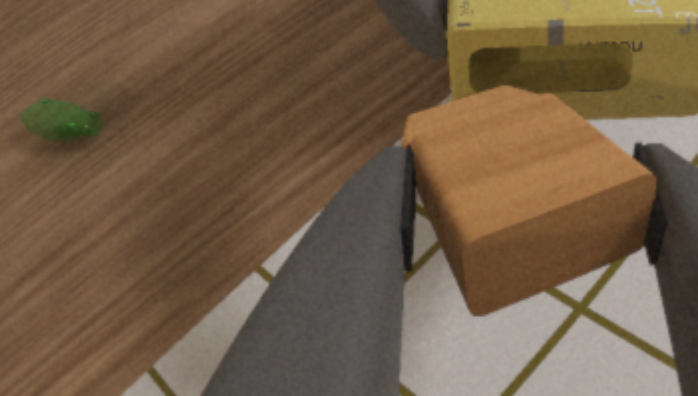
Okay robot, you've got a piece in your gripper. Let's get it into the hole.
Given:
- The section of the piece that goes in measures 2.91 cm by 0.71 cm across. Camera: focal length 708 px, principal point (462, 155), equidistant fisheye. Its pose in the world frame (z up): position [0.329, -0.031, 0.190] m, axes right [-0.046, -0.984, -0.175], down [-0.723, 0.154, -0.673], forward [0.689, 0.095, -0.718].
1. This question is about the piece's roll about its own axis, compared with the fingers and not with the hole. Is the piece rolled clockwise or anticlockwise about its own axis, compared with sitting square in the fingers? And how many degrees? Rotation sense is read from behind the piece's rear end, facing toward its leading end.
Anticlockwise, 5°
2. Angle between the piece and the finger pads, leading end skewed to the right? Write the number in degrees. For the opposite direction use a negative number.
-22
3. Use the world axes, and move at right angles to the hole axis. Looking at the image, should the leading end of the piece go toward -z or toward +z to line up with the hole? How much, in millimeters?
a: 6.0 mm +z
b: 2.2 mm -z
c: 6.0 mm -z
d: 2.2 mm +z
d
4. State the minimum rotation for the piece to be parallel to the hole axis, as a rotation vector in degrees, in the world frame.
[-3, 3, -23]
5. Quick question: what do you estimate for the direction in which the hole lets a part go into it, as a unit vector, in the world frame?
[0.99, -0.03, -0.15]
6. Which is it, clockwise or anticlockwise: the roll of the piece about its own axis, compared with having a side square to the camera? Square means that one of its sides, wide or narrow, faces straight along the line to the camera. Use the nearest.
Clockwise
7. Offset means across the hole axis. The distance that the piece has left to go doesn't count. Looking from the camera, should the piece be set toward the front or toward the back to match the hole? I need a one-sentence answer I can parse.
It should be set toward the front.
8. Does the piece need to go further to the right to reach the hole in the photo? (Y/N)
Y
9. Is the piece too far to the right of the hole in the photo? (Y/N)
N
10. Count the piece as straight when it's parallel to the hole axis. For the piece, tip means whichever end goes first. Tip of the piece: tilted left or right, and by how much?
Left by 24°
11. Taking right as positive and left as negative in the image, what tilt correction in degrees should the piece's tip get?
24°
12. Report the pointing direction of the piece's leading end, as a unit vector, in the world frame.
[0.92, 0.37, -0.09]
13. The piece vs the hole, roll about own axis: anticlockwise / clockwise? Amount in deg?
Anticlockwise, 2°
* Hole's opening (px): (551, 69)
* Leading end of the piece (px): (459, 110)
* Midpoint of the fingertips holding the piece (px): (524, 164)
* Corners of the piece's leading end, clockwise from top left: (406, 116), (508, 83), (510, 105), (409, 138)
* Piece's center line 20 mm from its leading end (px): (503, 167)
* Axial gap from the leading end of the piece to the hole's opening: 6.7 mm
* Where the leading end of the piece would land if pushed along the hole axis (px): (460, 91)
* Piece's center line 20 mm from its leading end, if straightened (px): (458, 175)
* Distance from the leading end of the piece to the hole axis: 19.1 mm
